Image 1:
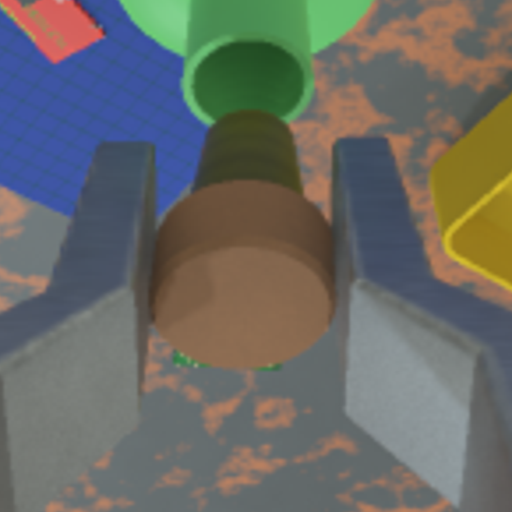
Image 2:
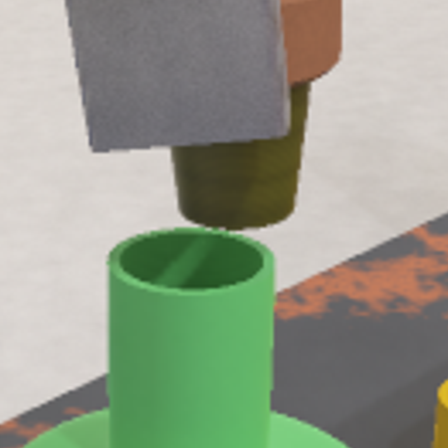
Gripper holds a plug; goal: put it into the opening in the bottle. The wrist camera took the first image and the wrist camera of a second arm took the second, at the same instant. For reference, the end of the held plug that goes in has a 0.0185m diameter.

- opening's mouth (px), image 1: (248, 85)
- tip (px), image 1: (249, 144)
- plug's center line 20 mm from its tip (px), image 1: (245, 243)
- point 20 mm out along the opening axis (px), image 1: (248, 175)
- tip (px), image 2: (236, 206)
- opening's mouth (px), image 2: (191, 259)
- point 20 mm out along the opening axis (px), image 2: (193, 117)
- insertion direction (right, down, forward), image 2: [0.01, 0.91, 0.41]
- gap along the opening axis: 0.008 m
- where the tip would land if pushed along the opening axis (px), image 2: (235, 261)
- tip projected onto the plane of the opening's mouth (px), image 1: (249, 111)
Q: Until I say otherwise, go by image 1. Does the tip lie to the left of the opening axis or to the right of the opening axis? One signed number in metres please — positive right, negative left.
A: 0.000
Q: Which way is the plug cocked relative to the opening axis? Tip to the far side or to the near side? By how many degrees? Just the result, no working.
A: 2° to the far side
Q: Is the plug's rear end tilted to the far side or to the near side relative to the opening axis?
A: near side
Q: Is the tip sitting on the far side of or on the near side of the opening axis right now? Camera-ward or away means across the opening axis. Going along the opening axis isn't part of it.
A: far side
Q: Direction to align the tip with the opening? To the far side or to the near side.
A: near side
